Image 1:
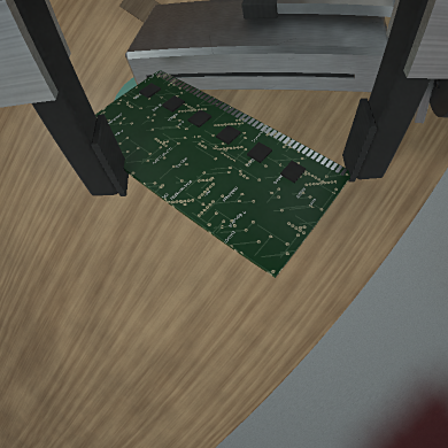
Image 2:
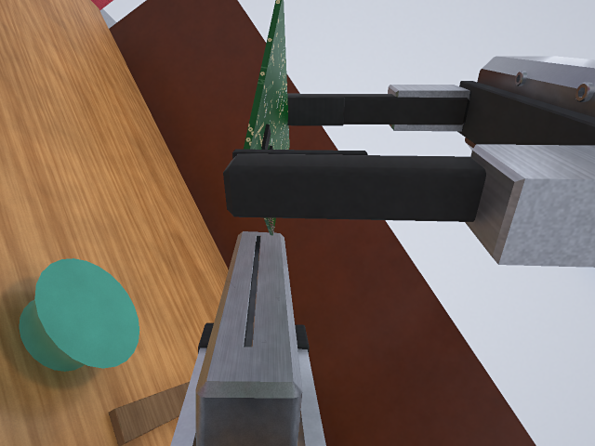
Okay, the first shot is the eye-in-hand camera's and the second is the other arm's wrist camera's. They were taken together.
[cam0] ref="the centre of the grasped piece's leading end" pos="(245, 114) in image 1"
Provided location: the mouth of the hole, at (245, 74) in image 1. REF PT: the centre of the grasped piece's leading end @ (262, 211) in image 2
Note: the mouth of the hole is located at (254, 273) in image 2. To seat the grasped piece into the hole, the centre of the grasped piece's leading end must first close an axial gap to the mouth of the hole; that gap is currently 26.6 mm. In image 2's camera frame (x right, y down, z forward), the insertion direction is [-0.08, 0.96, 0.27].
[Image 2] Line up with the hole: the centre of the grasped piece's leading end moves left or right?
left
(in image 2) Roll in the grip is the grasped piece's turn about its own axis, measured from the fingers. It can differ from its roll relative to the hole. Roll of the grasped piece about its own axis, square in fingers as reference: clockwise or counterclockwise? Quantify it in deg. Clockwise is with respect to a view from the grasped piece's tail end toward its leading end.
clockwise, 4°
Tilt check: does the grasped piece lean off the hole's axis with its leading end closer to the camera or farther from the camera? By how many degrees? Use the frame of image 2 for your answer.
closer, 28°
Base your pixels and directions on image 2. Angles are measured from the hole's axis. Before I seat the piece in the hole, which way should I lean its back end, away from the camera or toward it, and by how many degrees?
Toward the camera, by 28 degrees.
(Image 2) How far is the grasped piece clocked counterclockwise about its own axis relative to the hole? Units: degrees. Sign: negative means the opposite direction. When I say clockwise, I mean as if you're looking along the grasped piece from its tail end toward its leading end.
-8
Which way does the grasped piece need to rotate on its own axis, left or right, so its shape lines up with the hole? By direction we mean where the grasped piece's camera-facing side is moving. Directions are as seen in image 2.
right
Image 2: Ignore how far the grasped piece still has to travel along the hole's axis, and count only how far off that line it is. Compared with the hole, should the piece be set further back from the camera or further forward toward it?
Further back
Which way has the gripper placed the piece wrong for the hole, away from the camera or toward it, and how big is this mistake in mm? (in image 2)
Toward the camera, 4.3 mm.
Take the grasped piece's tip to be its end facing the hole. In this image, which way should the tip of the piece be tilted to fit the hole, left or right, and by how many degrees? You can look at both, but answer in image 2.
Right, 8 degrees
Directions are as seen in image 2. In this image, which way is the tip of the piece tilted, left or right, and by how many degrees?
Left, 8 degrees
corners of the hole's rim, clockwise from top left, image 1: (149, 75), (350, 74), (349, 78), (150, 78)
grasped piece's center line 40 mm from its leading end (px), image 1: (173, 177)
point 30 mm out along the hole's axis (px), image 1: (233, 124)
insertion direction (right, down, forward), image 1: [0.16, -0.79, 0.59]
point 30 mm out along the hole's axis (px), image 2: (258, 199)
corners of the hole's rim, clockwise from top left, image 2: (256, 236), (260, 236), (251, 342), (244, 341)
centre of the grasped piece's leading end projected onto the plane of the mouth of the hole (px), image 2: (259, 277)
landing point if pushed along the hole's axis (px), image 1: (254, 71)
